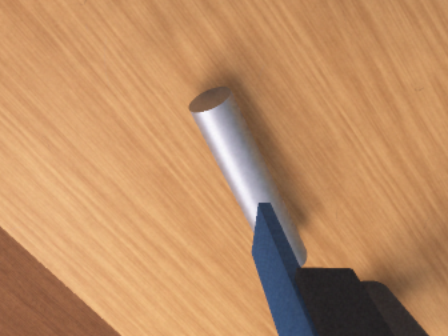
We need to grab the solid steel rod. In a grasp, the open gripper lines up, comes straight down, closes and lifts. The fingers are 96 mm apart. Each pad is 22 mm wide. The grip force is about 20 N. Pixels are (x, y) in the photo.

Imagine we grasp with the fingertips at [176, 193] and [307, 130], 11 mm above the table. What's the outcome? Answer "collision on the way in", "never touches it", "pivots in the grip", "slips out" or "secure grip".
secure grip
